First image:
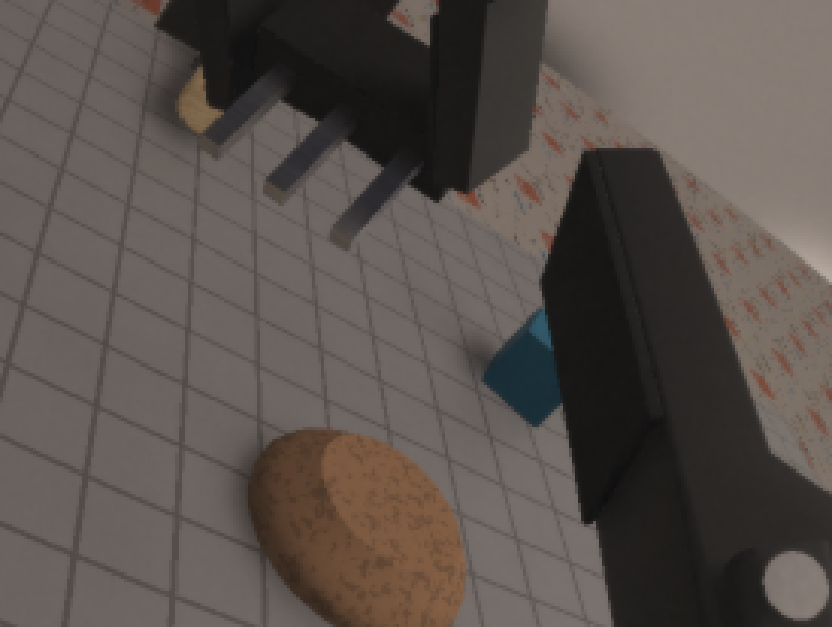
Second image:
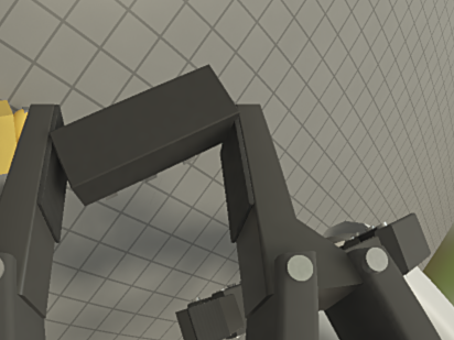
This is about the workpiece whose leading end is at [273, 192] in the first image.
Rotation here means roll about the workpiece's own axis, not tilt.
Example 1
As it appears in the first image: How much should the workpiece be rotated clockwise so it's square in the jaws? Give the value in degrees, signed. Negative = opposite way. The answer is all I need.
-25
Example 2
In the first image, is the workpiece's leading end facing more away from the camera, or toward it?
toward
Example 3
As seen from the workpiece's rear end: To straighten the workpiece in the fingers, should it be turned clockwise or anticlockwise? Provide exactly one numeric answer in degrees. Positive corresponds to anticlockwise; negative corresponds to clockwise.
-25
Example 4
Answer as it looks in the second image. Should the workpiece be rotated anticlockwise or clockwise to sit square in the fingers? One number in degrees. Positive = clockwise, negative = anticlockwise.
+25
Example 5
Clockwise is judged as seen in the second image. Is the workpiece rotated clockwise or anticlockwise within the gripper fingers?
anticlockwise
